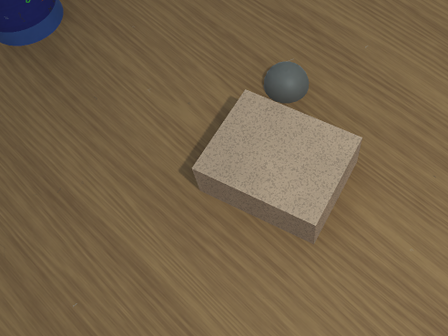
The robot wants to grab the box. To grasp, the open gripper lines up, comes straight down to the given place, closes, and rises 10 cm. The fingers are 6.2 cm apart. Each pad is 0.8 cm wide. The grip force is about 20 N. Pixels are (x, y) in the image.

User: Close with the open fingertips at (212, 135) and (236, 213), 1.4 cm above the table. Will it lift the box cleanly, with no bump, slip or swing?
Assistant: No.
